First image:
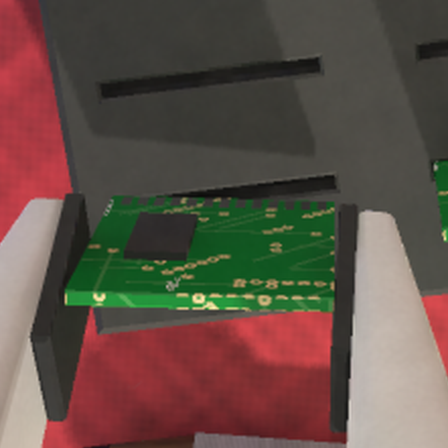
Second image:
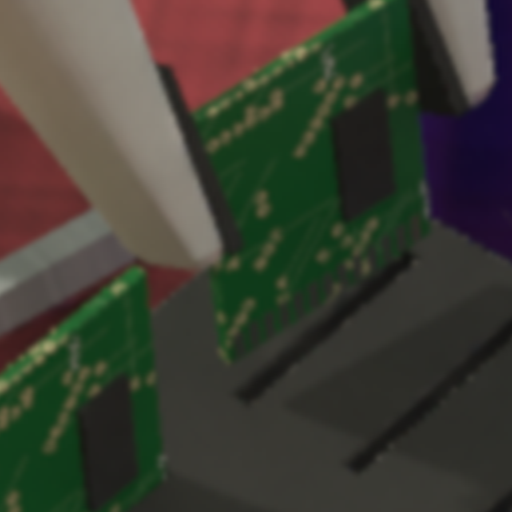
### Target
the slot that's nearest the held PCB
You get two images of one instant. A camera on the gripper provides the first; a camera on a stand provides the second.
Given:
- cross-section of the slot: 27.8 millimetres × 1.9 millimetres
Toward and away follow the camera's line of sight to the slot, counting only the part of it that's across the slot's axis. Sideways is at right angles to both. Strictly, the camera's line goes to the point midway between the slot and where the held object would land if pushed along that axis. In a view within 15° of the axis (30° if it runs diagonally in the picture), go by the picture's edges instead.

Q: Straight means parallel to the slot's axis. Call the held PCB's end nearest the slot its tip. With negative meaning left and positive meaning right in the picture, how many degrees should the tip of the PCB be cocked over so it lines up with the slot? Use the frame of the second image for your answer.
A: -2°
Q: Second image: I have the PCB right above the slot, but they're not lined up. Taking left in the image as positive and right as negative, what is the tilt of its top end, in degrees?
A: 2°
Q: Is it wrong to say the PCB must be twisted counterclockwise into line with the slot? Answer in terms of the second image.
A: No
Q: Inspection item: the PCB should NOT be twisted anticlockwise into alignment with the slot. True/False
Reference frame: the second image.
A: False
